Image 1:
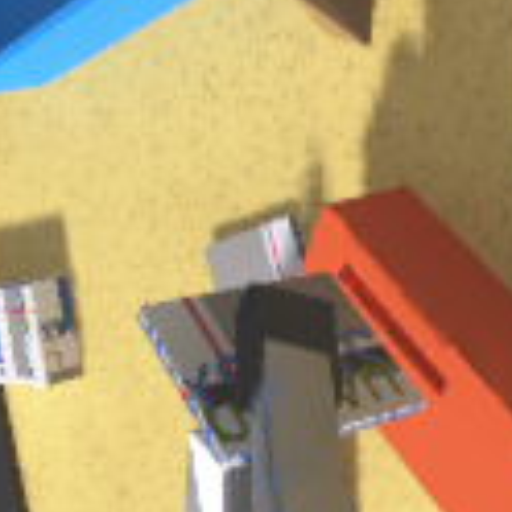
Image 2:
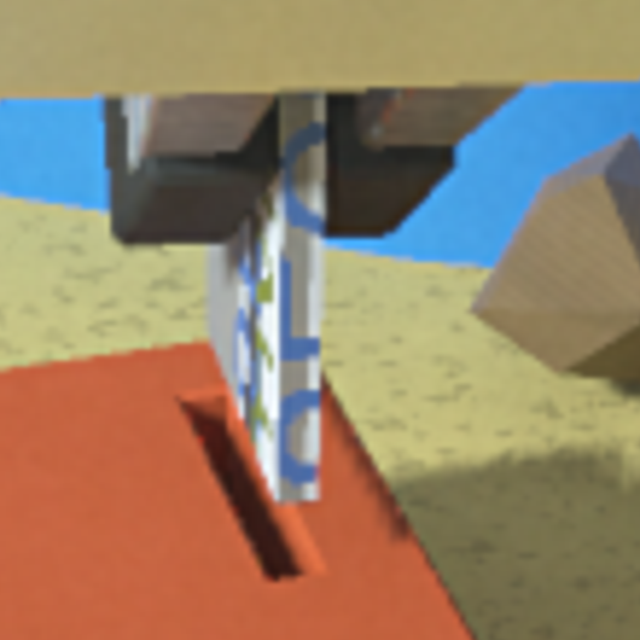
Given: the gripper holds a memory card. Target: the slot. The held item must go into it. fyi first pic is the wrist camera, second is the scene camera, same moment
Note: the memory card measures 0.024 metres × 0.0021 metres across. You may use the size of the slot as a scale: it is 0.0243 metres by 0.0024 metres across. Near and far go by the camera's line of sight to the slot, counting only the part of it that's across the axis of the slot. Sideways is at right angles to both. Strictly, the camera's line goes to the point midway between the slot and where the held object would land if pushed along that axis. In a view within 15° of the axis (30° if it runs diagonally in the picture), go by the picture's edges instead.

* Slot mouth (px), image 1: (388, 324)
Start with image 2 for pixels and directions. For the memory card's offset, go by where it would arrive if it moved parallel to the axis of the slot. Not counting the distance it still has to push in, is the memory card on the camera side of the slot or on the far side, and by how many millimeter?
On the camera side, 1.8 mm.
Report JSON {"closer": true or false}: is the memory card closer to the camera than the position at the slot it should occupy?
{"closer": true}
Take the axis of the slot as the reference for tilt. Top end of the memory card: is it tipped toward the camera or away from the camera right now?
away
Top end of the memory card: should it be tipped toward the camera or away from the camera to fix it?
toward
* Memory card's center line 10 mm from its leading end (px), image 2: (262, 237)
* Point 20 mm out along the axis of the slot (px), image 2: (220, 127)
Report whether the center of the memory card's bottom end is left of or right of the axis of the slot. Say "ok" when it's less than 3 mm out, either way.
ok
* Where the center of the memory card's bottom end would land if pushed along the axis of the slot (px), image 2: (265, 490)
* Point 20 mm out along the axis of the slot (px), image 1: (273, 360)
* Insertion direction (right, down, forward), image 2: [0.05, 0.91, 0.42]
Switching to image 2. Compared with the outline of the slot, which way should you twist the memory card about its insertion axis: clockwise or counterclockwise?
Twist it counterclockwise.
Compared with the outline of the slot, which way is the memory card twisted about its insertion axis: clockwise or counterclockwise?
It's twisted clockwise.
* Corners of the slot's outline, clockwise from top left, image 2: (182, 394), (224, 388), (318, 570), (272, 577)
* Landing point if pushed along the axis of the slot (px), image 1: (397, 330)
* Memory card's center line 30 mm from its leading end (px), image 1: (191, 380)
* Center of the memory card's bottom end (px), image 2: (259, 415)
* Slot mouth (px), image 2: (247, 478)
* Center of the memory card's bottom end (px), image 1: (373, 338)
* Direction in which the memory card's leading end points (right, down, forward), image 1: [0.82, 0.01, 0.58]
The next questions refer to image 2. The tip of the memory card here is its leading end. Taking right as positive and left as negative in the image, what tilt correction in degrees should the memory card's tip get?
5°
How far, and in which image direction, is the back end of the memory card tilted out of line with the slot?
5° to the right
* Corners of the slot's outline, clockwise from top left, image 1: (341, 260), (445, 381), (439, 394), (337, 272)
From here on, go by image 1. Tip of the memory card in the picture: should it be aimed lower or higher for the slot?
higher
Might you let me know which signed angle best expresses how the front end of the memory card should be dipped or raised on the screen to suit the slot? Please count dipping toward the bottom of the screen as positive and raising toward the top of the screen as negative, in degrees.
-3°
